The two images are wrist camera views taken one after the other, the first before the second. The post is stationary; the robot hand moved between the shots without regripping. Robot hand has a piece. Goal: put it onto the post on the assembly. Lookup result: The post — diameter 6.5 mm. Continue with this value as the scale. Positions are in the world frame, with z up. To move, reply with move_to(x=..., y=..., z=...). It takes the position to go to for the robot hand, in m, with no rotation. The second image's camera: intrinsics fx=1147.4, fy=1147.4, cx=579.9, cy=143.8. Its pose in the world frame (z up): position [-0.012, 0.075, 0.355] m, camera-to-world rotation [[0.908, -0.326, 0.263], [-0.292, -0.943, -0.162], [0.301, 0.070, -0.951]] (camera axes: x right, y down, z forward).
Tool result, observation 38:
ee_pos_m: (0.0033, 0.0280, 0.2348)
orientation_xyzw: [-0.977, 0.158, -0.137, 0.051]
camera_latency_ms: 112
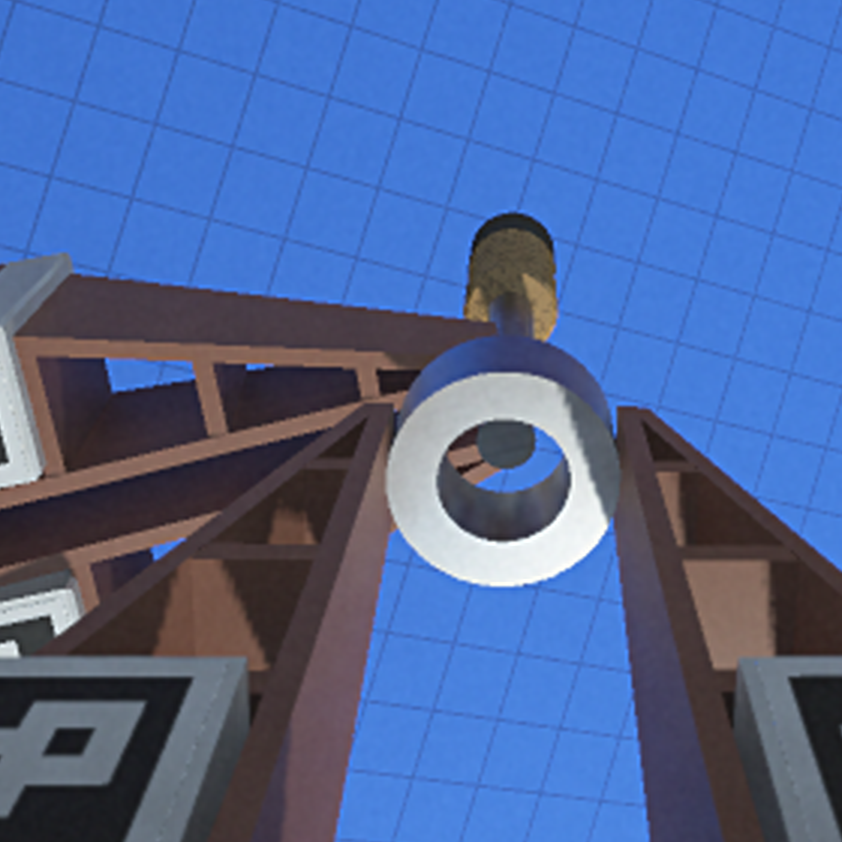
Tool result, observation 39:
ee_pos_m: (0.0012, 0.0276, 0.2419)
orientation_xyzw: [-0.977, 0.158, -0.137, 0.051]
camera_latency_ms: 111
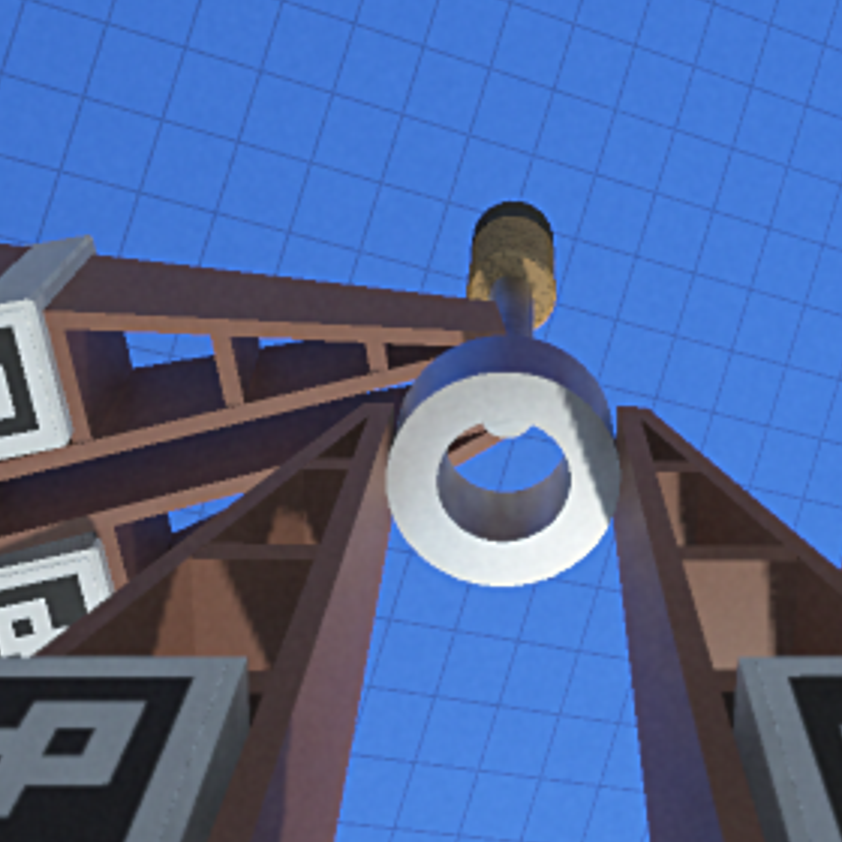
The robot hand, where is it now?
(0.0012, 0.0276, 0.2419)

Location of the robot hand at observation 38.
(0.0033, 0.0280, 0.2348)

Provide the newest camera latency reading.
111 ms
